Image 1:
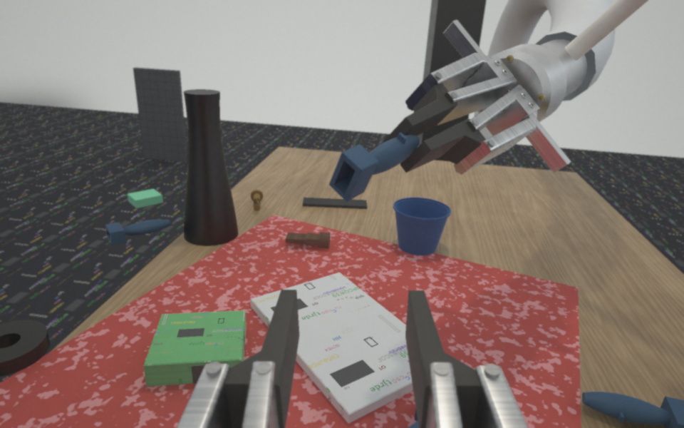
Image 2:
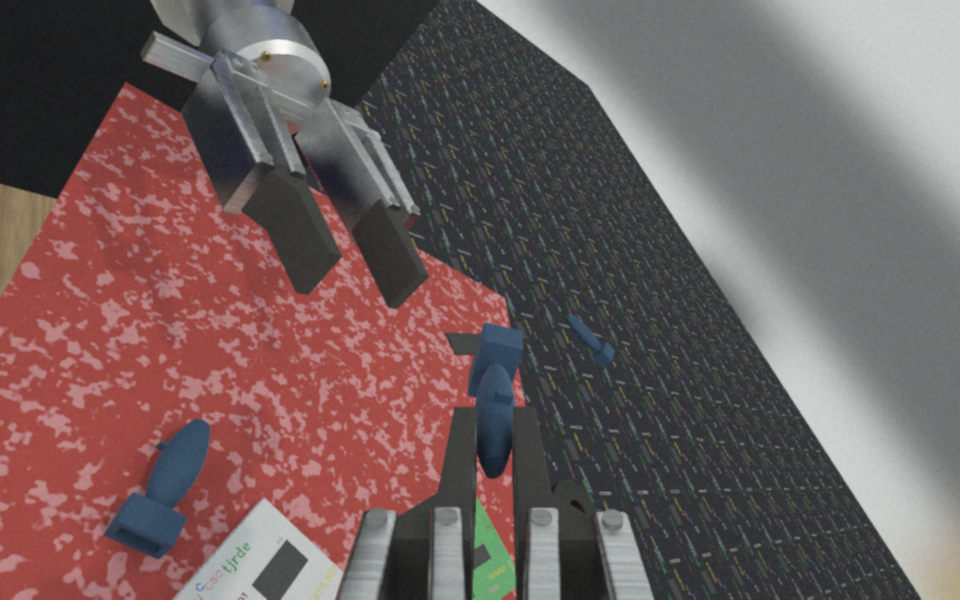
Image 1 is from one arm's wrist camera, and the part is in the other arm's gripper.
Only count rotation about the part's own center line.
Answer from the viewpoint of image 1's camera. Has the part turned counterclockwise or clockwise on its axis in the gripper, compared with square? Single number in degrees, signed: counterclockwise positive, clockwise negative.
15

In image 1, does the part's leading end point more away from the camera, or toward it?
Toward

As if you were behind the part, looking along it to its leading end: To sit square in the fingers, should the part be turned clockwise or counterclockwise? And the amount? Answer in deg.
Counterclockwise, 15 deg

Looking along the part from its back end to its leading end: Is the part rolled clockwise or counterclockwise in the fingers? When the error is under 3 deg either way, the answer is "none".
Clockwise
